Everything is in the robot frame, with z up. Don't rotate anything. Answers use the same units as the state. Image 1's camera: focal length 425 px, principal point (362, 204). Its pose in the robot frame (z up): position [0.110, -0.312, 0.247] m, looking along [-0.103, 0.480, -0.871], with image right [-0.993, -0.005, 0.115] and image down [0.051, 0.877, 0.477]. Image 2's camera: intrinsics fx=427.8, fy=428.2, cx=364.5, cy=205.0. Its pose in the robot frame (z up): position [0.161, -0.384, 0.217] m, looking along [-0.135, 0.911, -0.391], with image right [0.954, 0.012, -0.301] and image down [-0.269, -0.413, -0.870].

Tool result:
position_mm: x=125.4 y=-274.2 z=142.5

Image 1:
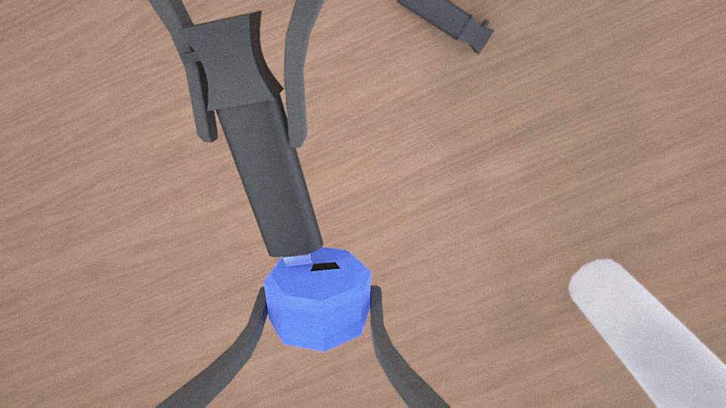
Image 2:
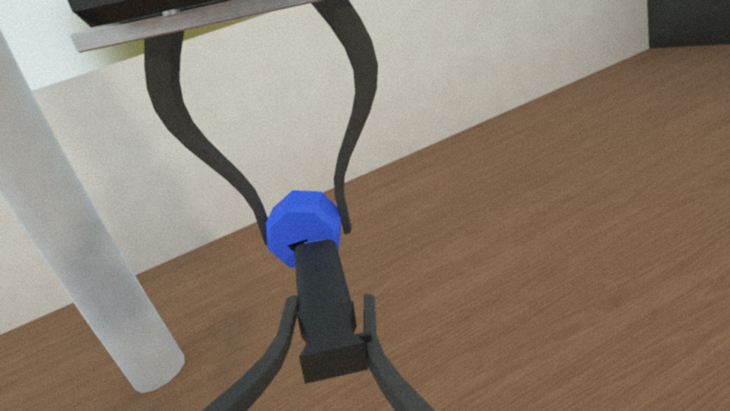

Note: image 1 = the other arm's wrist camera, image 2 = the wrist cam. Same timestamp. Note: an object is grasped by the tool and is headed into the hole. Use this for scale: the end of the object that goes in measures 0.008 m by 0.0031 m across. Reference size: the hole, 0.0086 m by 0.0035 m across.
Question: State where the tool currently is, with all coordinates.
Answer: x=125.4 y=-274.2 z=142.5
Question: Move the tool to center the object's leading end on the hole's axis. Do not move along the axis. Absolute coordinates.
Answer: x=118.3 y=-274.2 z=142.1
